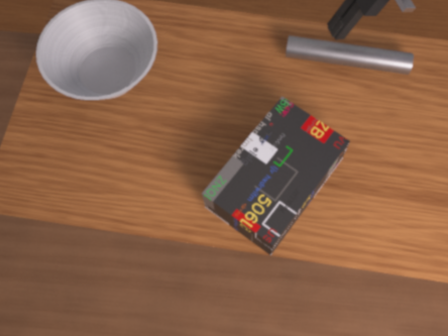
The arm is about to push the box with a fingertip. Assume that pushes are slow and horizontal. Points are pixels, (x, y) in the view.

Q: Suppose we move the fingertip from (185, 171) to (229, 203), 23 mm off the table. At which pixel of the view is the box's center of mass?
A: (276, 174)

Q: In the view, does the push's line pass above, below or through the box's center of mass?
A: Below it

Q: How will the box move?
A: It slides, and turns counterclockwise by about 25° (seen from above).
